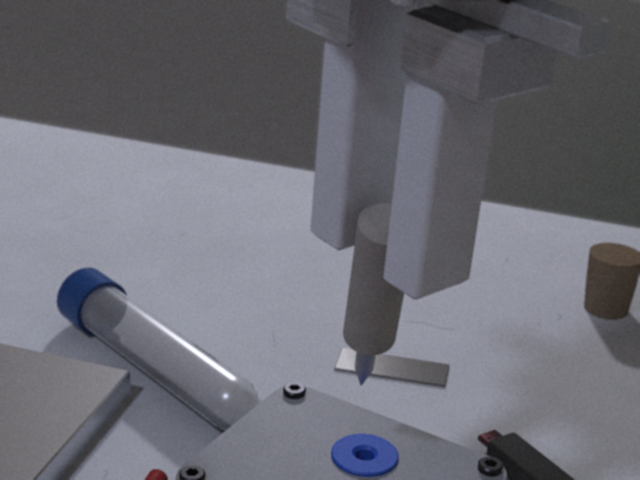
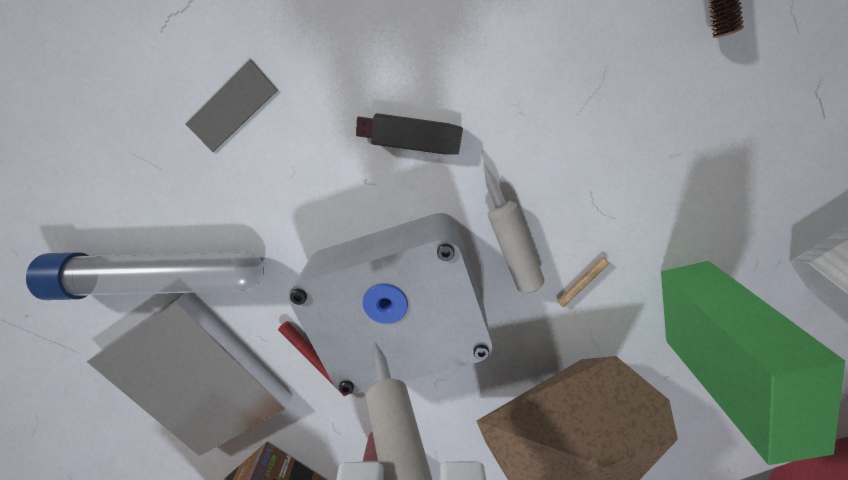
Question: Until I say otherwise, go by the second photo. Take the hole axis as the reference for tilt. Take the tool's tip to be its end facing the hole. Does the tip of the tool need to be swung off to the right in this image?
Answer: Yes.
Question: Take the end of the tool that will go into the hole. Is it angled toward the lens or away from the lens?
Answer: Toward the lens
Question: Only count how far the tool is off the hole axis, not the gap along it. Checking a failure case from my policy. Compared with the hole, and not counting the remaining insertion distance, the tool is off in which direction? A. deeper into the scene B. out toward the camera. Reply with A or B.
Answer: A
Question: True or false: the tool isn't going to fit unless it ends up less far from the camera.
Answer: True
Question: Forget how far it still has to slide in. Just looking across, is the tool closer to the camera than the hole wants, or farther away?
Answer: farther away
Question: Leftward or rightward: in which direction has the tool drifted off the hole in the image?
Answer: Leftward
